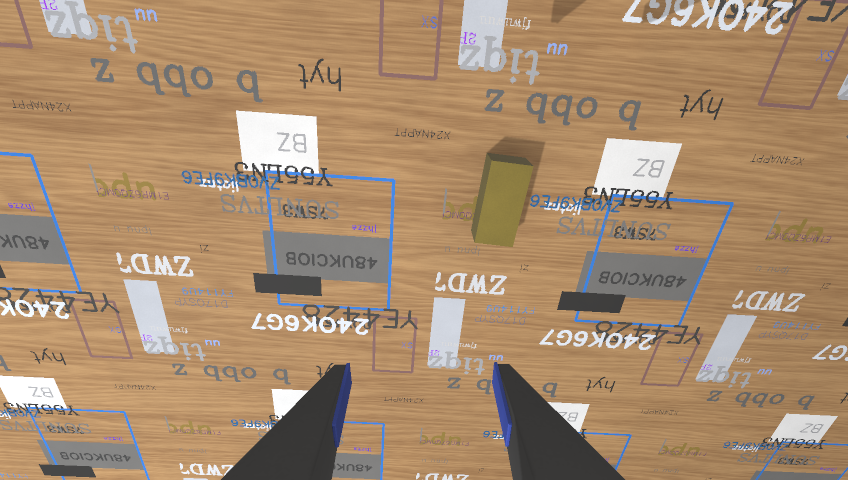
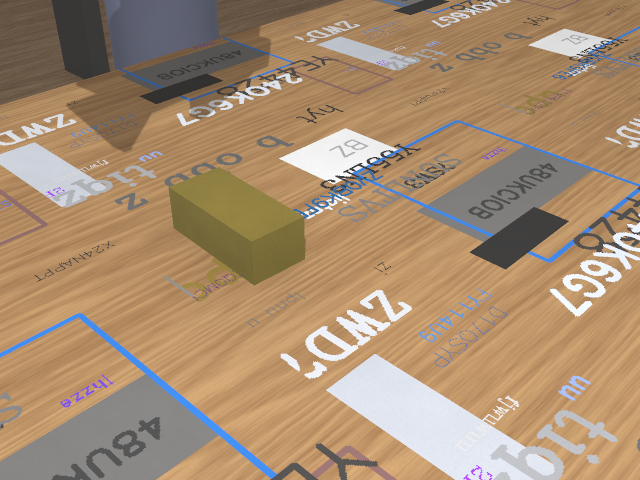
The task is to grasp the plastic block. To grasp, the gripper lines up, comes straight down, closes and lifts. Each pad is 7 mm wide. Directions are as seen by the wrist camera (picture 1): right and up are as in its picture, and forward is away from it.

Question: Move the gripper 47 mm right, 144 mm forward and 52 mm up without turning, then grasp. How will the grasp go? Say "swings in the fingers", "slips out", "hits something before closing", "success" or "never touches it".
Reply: success

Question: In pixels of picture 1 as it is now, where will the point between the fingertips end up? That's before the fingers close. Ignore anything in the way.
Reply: (497, 214)

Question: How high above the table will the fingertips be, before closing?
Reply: 12 mm

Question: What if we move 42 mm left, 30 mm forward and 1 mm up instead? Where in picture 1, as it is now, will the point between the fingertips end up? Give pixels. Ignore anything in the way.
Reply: (299, 339)

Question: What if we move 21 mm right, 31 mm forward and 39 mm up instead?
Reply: (483, 230)

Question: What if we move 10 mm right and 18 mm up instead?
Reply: (459, 304)

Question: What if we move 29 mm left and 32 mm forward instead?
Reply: (338, 342)

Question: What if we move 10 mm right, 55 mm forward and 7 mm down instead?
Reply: (446, 343)

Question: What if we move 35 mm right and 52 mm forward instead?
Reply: (511, 329)

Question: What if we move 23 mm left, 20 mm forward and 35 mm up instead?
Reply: (350, 242)

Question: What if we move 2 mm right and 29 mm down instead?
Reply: (428, 479)
